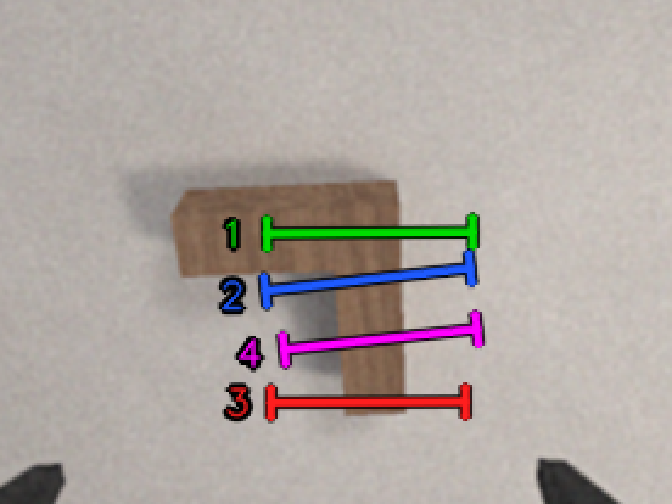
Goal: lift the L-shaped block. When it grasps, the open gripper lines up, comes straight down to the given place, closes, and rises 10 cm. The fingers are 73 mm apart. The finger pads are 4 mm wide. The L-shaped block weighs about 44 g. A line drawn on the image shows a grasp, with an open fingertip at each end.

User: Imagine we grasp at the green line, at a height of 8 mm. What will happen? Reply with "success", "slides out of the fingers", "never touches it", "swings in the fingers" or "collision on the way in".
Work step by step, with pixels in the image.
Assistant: Open fingertips: (266, 233) and (472, 231)
Way in: a finger hits the L-shaped block at (261, 256).
Answer: collision on the way in
